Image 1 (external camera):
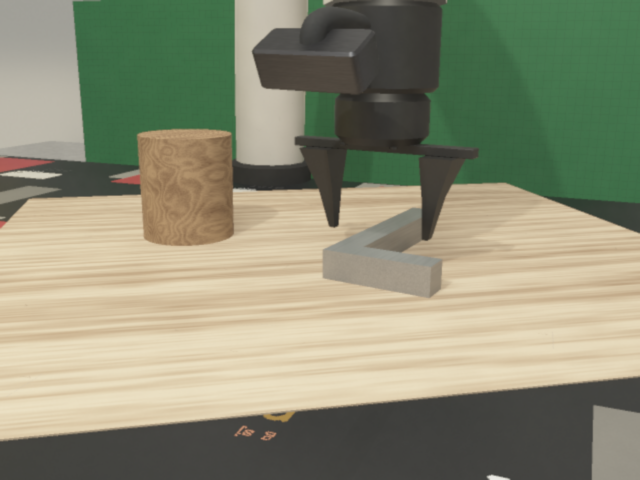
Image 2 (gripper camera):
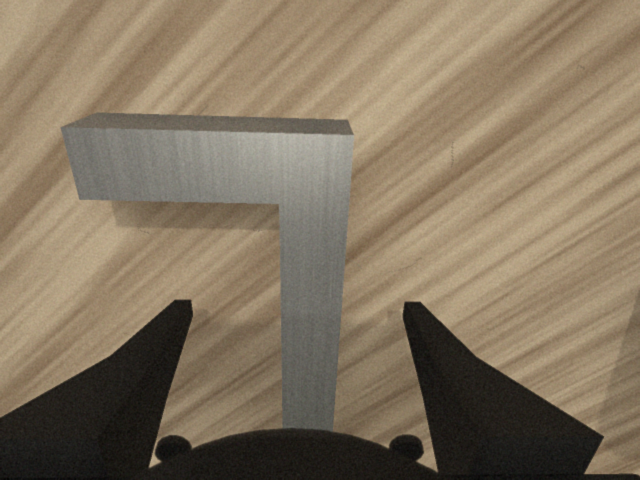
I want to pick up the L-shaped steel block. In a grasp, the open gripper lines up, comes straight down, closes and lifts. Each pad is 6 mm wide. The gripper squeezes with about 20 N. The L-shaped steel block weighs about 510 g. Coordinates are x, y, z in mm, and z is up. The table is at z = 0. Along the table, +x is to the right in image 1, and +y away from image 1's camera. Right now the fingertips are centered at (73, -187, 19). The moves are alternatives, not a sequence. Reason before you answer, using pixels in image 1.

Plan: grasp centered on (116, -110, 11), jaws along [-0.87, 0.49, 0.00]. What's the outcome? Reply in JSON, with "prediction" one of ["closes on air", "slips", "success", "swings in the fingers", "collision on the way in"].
Open fingertips: (387, 213) and (464, 223)
Their height above the table: 11 mm
Way in: clear.
The fingers overlap it by 7 mm from their tips.
Width at the pads: 18 mm
Once gripped, the pads press on it head-on.
Weight: about 510 g
Center of mass: (387, 247), 86 mm horizontally from the middle of where it's gripped
That's more twist than the pads can resist.
Answer: {"prediction": "swings in the fingers"}

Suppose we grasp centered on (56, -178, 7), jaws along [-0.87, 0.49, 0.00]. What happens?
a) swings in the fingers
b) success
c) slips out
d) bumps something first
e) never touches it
Open fingertips: (311, 240) and (394, 253)
Their height above the table: 7 mm
Way in: clear.
The fingers overlap it by 12 mm from their tips.
Width at the pads: 18 mm
Once gripped, the pads press on it head-on.
Weight: about 510 g
Center of mass: (387, 247), 10 mm horizontally from the middle of where it's gripped
The pads can hold that.
Answer: b

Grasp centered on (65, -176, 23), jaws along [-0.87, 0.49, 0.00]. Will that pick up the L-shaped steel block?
Open fingertips: (324, 218) and (409, 229)
Their height above the table: 23 mm
Way in: clear.
Between the pads: nothing. They close 4 mm short of it.
Answer: No.

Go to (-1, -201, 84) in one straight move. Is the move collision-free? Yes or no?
Path of the gripper's tip: (378, 233) to (262, 135)
Height above the table: 19 mm to 84 mm
Nothing is in the way.
Answer: Yes

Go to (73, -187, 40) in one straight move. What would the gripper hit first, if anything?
Path of the gripper's tip: (378, 233) to (379, 202)
Height above the table: 19 mm to 40 mm
Nothing is in the way.
Answer: Nothing
